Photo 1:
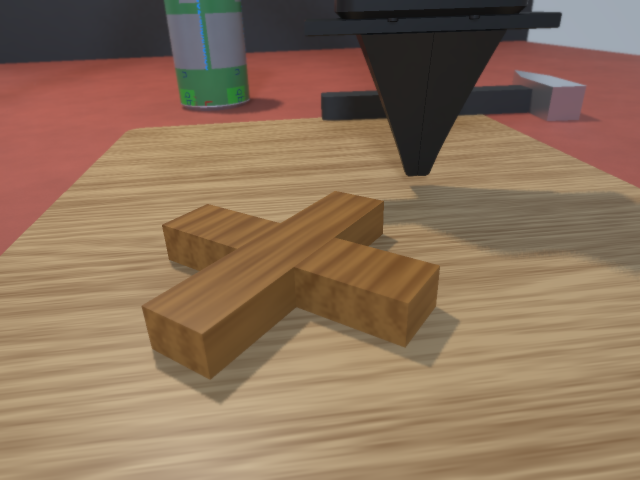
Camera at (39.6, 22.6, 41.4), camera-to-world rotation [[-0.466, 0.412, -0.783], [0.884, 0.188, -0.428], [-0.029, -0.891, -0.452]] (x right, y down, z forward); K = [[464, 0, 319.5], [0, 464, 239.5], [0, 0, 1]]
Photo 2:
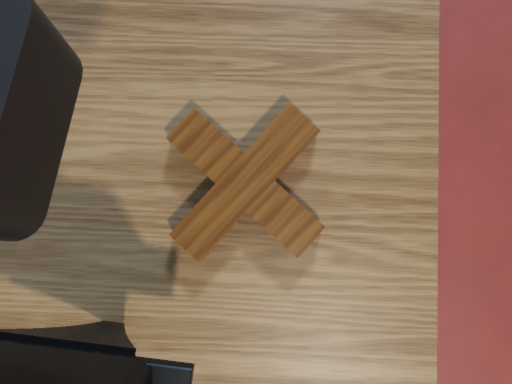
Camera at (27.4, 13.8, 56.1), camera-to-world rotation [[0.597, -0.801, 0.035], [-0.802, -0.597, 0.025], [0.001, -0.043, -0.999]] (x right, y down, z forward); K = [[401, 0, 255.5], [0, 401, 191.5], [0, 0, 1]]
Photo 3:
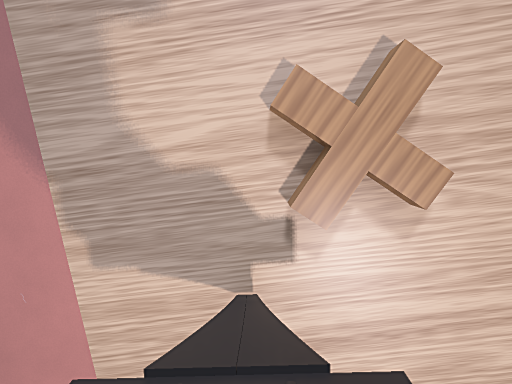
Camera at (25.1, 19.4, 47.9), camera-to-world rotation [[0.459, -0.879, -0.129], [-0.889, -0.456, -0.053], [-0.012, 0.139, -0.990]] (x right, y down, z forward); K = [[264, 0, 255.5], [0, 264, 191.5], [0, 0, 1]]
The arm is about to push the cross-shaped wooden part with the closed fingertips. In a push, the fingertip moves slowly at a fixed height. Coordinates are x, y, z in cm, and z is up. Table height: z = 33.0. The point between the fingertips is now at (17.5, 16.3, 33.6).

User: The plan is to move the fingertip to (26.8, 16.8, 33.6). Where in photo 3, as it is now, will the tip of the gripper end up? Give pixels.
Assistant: (316, 150)

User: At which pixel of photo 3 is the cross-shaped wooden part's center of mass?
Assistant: (358, 140)

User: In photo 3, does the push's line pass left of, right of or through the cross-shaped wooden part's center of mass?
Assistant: Left of it

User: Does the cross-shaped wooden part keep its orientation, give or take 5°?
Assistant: No
